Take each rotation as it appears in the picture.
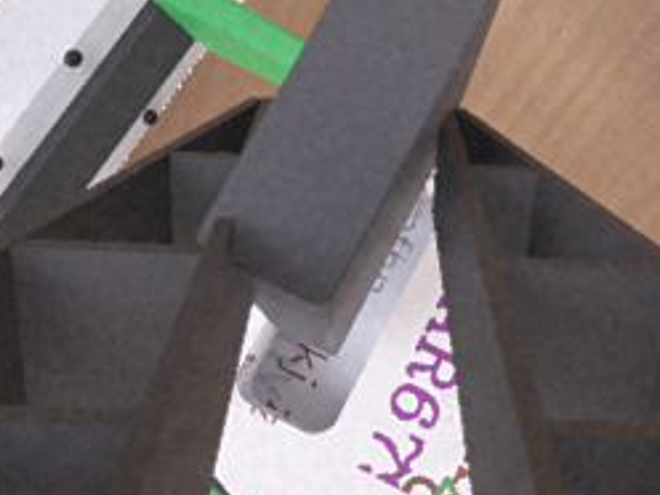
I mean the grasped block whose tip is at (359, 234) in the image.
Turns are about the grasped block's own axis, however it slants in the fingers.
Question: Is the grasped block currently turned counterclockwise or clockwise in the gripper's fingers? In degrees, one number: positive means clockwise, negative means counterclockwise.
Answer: 25.2
